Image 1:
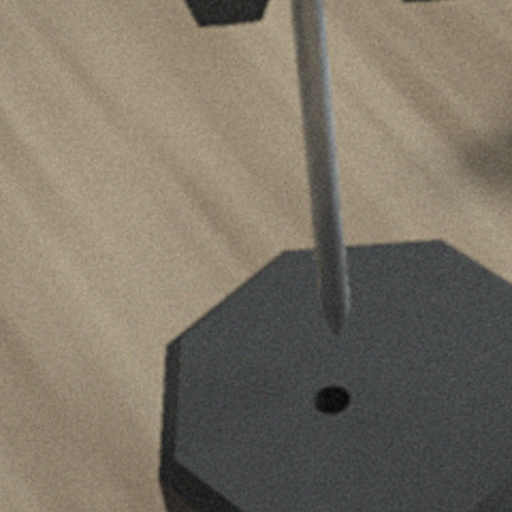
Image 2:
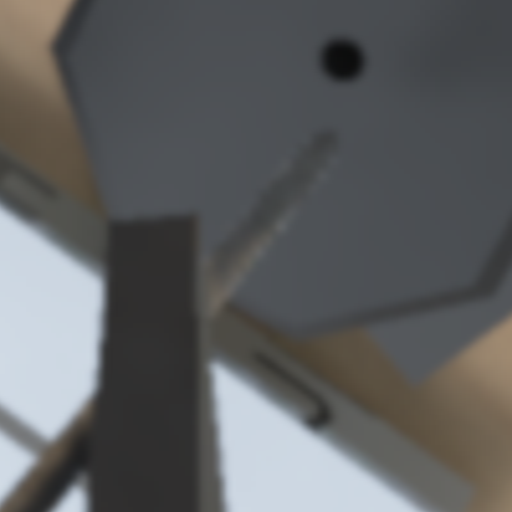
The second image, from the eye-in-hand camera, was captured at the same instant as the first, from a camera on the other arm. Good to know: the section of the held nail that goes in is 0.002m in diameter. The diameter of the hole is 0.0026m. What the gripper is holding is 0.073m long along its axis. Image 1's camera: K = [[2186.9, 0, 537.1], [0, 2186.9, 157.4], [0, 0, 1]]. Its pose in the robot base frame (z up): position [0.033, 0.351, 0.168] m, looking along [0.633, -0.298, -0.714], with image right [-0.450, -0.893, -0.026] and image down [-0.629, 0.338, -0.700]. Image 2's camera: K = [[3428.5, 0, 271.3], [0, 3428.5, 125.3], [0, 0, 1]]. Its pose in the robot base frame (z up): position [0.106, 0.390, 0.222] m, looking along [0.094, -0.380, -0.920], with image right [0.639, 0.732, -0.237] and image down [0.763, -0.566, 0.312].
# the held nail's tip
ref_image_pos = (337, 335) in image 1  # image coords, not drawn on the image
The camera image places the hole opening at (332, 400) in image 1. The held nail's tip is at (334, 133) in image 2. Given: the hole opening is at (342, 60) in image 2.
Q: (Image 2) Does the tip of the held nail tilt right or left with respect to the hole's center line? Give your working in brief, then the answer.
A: Tip at (334, 133)
30 mm back along its center line: (164, 340)
If it were straight, that would be at (187, 342)
The difference has a component of 23.0 px left
At about 21.57 px/mm, that's 23.0 / 21.57 = 1.1 mm
Its tail end leans asin(1.1 / 30) = 2° that way, so its tip points right
Final answer: right

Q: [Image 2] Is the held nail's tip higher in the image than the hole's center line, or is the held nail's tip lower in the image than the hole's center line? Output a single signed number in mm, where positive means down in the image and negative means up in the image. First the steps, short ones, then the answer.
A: Tip at (334, 133), hole at (342, 60)
Gap along the axis ≈ 3.2 mm
Pushed straight in, it lands at (347, 114)
Its miss has a component of 53.8 px down in the image
Scale that way ≈ 17.71 px/mm
Offset = 53.8 / 17.71 = 3.0 mm
Final answer: 3.0
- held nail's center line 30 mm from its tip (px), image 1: (307, 6)
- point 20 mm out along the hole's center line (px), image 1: (301, 197)
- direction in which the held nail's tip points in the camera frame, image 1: [-0.01, 0.69, 0.72]
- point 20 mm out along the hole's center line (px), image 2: (251, 182)
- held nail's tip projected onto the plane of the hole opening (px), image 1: (341, 365)

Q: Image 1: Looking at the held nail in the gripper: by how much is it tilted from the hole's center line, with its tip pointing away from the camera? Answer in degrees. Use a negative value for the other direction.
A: 1

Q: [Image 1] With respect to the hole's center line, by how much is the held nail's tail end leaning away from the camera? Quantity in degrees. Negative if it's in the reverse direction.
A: -1
